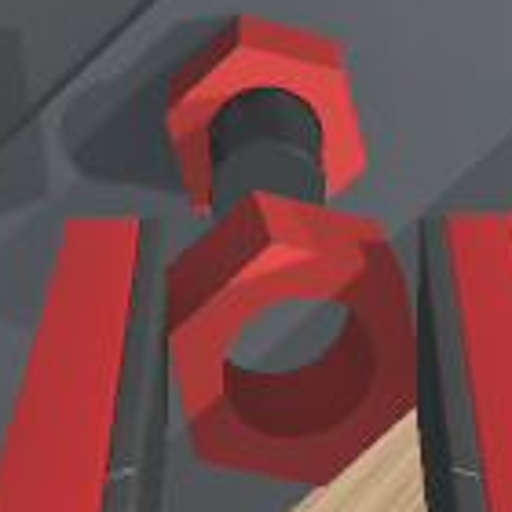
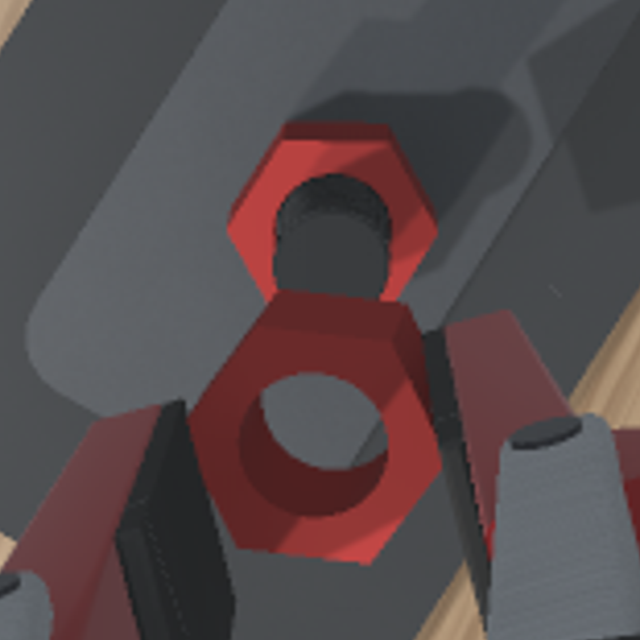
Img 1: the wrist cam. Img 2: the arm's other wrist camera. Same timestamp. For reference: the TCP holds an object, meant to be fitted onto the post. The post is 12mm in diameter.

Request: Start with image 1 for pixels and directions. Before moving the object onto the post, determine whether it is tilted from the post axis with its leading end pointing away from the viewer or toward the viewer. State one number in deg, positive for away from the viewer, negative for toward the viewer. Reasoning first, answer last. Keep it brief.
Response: Leading end at [277, 306]
10 mm back along its center line: [299, 366]
If it were straight, that would be at [279, 366]
The difference has a component of 1.1 px away from the viewer
At about 11.48 px/mm, that's 1.1 / 11.48 = 0.1 mm
Its back end leans asin(0.1 / 10) = 1° that way, so its leading end points toward the viewer
Answer: -1

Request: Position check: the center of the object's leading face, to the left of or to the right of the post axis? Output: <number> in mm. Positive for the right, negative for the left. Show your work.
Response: Leading end at [277, 306], post at [267, 197]
Gap along the axis ≈ 29.6 mm
Pushed straight on, it lands at [271, 162]
Its miss has a component of 5.5 px to the right
Scale that way ≈ 10.08 px/mm
Offset = 5.5 / 10.08 = 0.5 mm
Answer: +0.5

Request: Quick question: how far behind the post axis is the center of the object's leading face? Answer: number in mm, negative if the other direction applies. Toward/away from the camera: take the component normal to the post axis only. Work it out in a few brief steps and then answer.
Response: Image 1: leading end at [277, 306], post at [267, 197]
Image 2: leading end at [333, 401], post at [331, 267]
Let g be the gap along the axis, d the offset away from image 1's camera, and s the offset to the right in image 1
s ≈ 0.5 mm
In image 1 it looks 9.0 mm out along the axis: 0.42 g + 0.91 d = 9.0
In image 2 it looks 11.4 mm out along the axis: 0.27 g - 0.92 d + 0.29 s = 11.4
Solving: g = 29.3 mm, d = -3.6 mm
Answer: -3.6

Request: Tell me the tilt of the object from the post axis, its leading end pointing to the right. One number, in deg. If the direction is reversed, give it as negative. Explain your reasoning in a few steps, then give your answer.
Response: Leading end at [277, 306]
10 mm back along its center line: [299, 366]
If it were straight, that would be at [279, 366]
The difference has a component of 19.8 px to the right
At about 12.61 px/mm, that's 19.8 / 12.61 = 1.6 mm
Its back end leans asin(1.6 / 10) = 9° that way, so its leading end points to the left
Answer: -9
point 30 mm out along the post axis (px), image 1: [272, 348]
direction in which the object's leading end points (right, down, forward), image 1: [-0.18, -0.22, 0.96]
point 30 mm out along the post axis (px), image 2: [328, 361]
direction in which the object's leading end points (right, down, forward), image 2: [0.02, -0.14, 0.99]
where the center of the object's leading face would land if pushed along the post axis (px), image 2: [336, 303]
